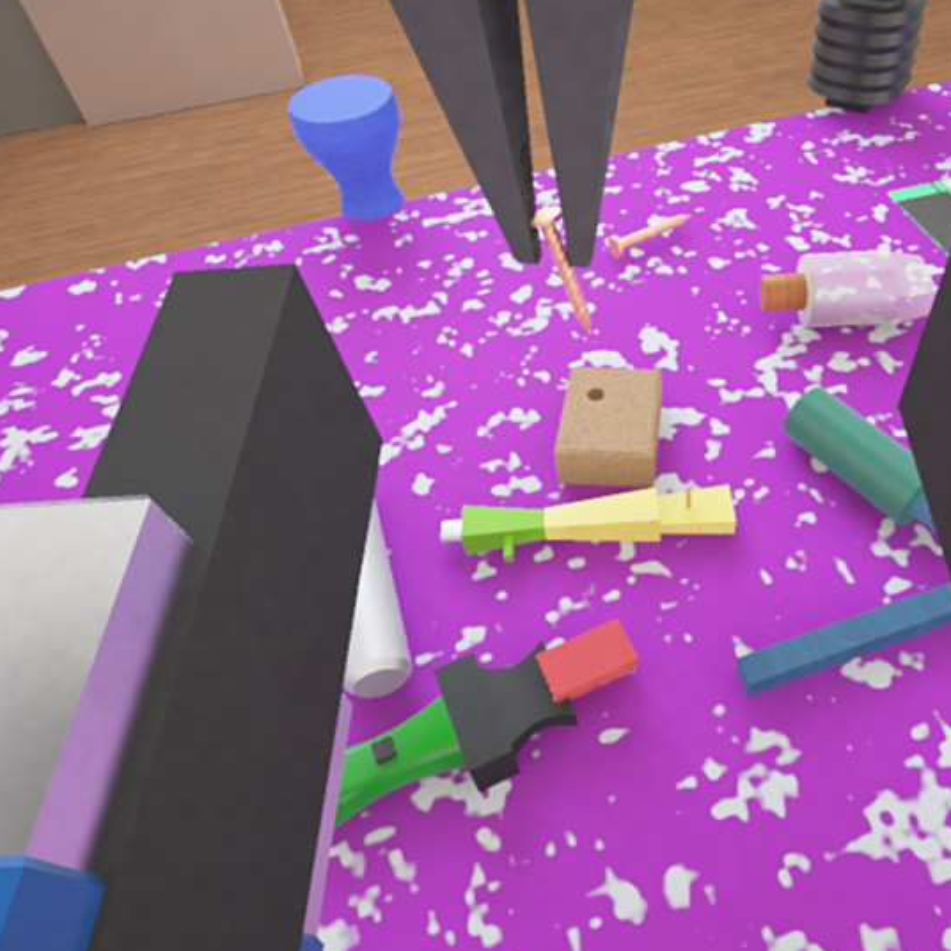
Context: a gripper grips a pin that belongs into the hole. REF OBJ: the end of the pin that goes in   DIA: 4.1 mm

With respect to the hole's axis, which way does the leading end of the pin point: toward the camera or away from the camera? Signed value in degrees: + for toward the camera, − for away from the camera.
11
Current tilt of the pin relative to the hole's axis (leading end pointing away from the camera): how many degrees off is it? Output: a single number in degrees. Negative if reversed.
-11
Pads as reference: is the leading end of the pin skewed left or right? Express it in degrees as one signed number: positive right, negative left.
17
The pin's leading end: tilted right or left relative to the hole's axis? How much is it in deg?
14° right
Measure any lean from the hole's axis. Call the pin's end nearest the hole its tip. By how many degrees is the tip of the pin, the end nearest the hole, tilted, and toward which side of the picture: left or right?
14° to the right
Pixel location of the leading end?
(590, 333)
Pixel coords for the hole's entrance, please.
(595, 394)
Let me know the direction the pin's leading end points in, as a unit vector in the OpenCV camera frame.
[0.30, 0.76, 0.58]
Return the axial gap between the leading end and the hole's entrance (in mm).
25
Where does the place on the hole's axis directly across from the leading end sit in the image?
(589, 332)
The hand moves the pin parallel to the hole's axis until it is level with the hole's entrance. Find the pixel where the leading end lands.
(596, 394)
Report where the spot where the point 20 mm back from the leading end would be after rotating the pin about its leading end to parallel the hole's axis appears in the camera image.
(584, 276)
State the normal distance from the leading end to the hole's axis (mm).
0
